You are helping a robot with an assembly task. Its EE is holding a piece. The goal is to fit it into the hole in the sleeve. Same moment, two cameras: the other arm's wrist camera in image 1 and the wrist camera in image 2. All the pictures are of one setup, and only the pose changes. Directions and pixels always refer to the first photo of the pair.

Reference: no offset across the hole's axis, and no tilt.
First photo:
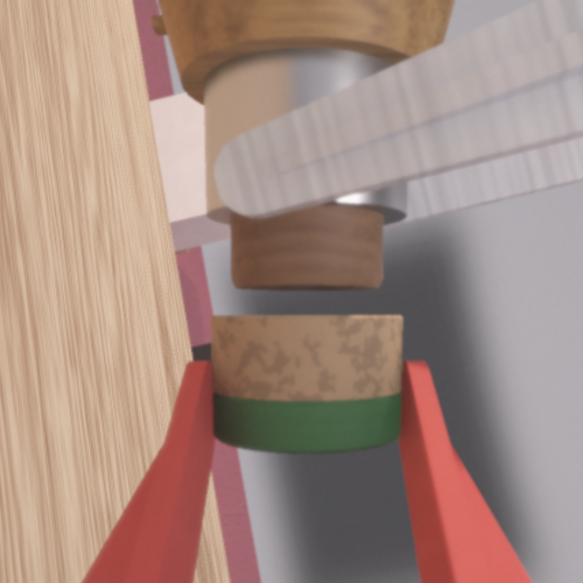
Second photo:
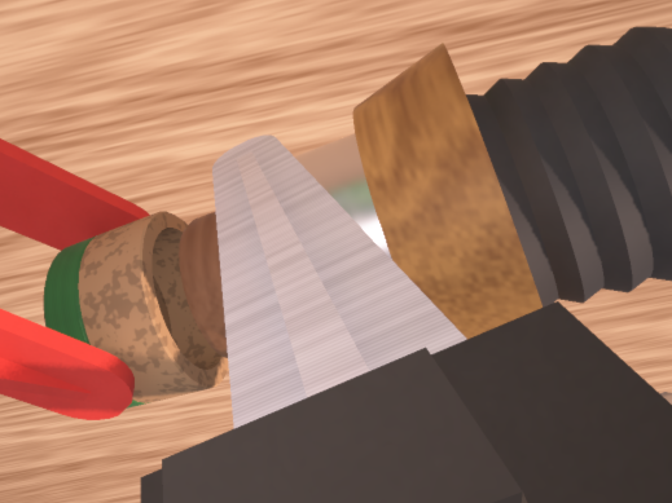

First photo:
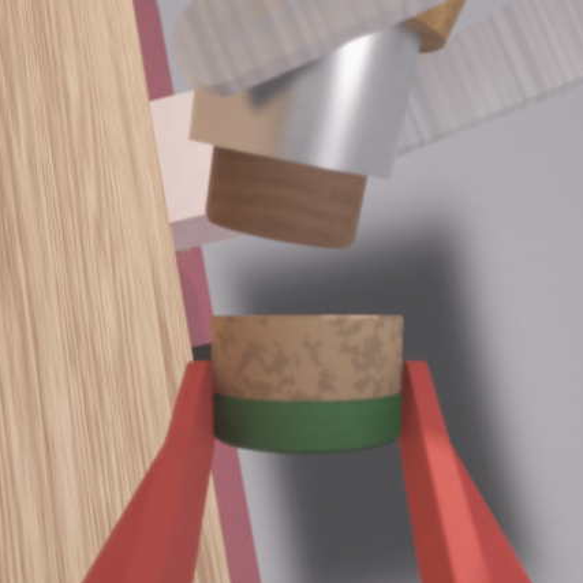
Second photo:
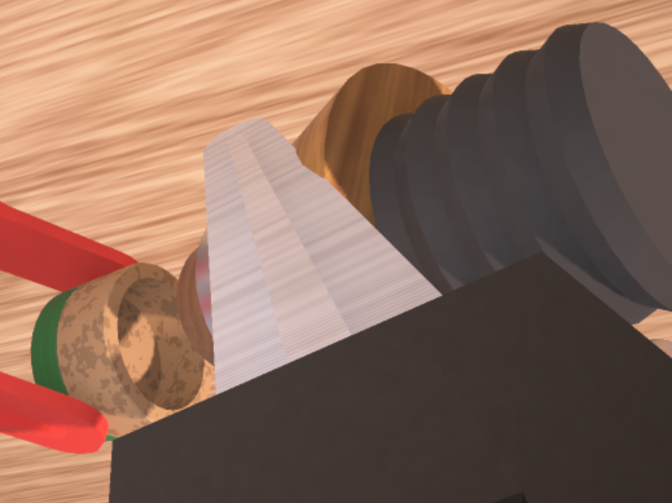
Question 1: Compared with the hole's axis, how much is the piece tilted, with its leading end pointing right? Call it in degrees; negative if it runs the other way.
-10

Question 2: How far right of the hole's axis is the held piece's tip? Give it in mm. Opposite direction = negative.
-5.3

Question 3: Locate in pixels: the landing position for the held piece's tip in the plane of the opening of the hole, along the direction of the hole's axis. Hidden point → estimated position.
[280, 315]

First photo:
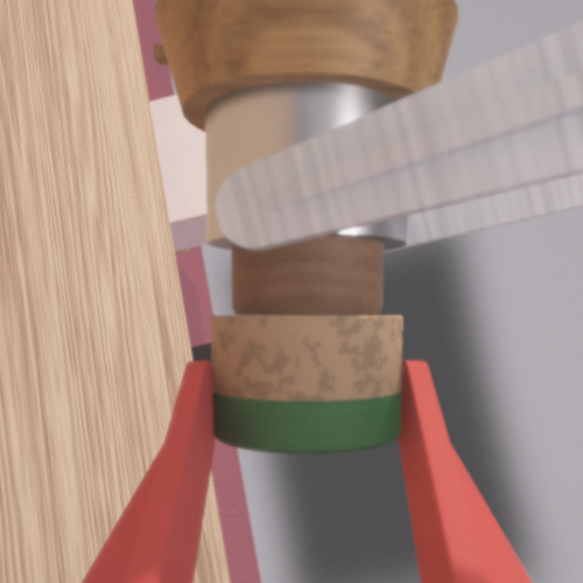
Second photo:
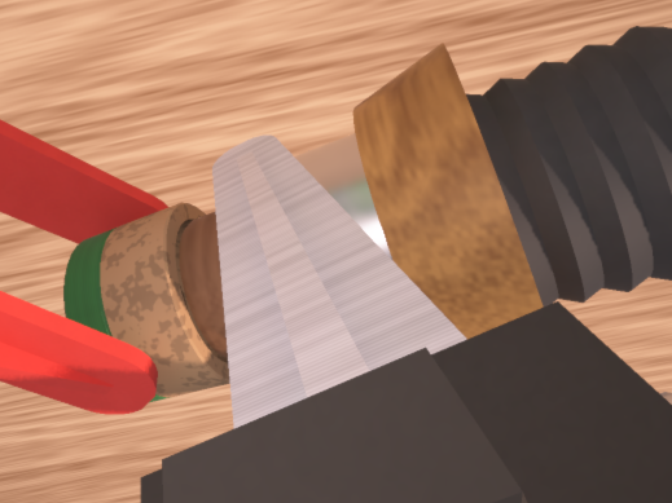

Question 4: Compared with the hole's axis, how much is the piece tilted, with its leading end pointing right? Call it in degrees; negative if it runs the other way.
0

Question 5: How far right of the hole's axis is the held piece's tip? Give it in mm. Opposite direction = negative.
0.1

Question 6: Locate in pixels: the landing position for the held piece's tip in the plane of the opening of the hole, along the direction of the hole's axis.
[307, 315]

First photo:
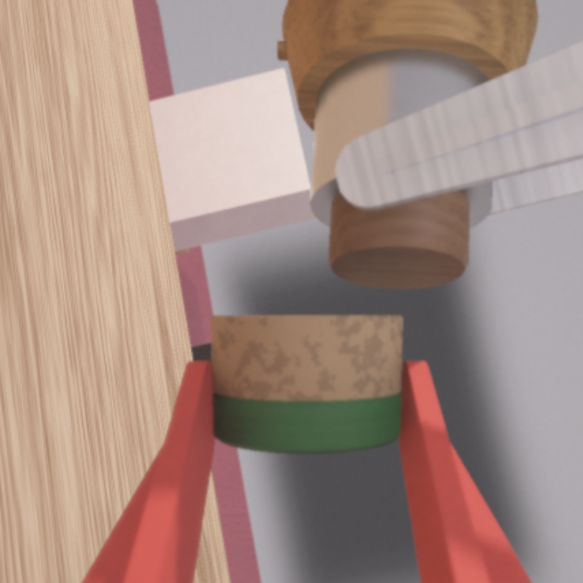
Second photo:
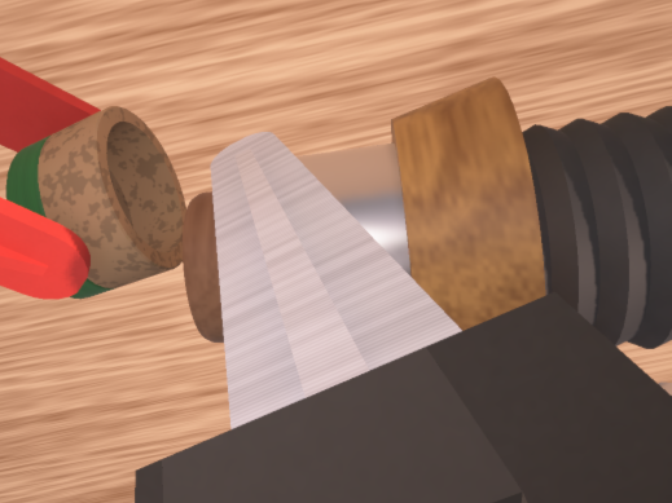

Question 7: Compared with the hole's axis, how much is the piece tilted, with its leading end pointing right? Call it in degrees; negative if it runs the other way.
-2

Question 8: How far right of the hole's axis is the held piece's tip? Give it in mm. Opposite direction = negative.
18.4

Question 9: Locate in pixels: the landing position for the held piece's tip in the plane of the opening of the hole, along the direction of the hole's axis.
[396, 315]

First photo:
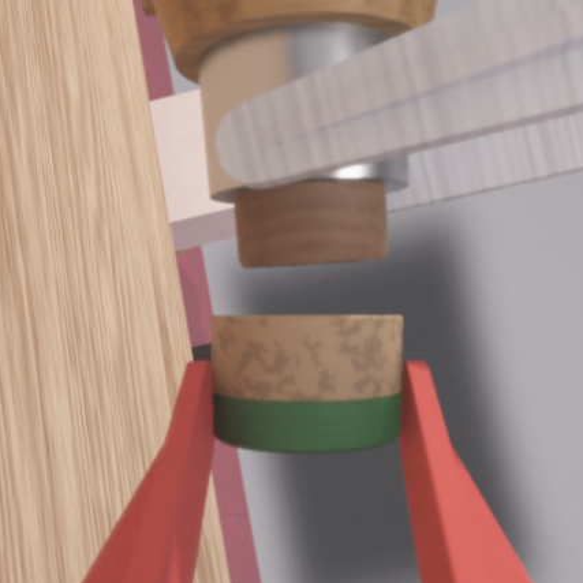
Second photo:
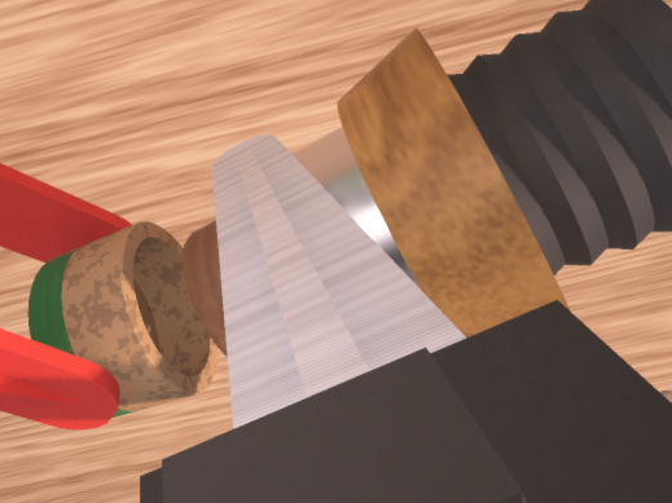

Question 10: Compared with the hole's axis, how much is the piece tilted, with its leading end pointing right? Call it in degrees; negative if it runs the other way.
4

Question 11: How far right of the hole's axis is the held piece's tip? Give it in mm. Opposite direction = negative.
1.3

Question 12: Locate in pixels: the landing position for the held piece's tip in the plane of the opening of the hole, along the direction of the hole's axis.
[313, 315]
